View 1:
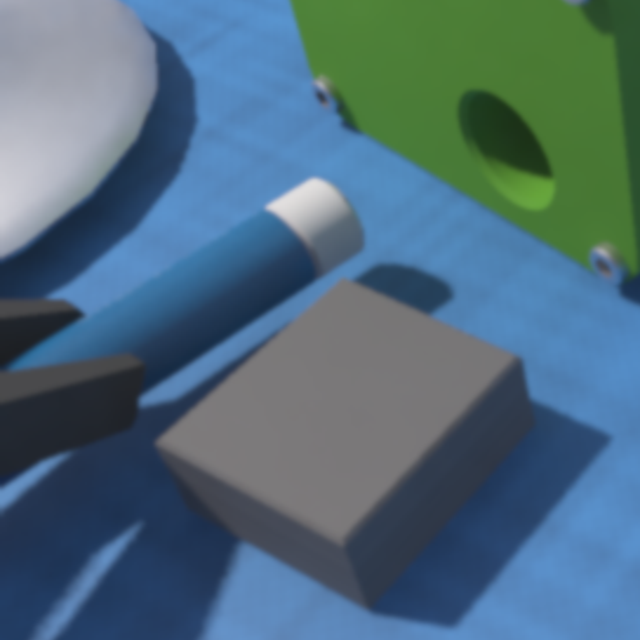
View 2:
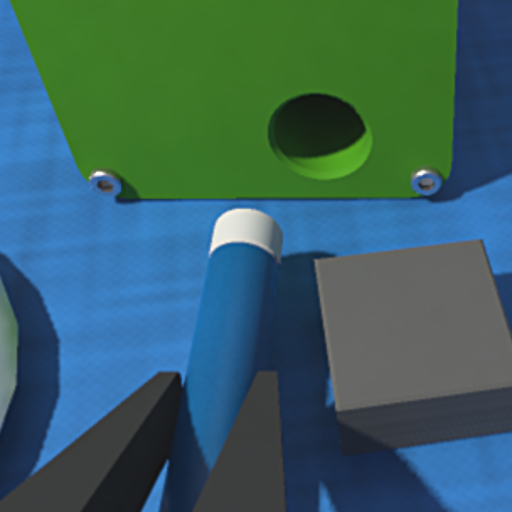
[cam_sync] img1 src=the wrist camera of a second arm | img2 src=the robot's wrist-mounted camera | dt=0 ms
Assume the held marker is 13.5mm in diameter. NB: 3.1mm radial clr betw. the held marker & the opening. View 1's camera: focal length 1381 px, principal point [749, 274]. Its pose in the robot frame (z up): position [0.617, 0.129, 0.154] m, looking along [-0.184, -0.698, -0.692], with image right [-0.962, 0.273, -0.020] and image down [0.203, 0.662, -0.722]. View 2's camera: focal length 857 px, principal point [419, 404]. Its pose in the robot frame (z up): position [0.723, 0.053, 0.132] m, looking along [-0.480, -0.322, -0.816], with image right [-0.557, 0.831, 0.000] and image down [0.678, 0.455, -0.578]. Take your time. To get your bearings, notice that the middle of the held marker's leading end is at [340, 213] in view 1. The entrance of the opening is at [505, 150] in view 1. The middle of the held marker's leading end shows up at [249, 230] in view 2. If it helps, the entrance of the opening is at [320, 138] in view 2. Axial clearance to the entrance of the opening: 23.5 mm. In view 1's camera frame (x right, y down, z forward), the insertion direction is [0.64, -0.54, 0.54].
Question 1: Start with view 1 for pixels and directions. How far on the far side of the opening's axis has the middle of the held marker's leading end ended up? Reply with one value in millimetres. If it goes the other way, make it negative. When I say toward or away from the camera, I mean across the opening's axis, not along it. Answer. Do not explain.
12.3

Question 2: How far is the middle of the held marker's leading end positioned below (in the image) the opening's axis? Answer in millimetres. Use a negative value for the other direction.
-5.8

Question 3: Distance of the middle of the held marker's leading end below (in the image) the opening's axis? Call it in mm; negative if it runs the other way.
-5.8

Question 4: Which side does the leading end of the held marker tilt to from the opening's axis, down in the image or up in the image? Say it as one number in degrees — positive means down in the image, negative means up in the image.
0.3

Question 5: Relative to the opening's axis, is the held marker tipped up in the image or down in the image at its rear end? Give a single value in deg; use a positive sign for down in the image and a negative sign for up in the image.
-0.3
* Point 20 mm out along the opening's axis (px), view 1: [407, 215]
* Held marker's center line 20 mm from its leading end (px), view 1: [231, 282]
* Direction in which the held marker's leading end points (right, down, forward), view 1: [0.65, -0.54, 0.54]
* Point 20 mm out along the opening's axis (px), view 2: [313, 202]
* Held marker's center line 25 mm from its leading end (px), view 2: [234, 326]
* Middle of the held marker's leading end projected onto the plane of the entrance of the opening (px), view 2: [261, 154]
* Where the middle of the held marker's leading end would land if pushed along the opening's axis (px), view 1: [455, 139]
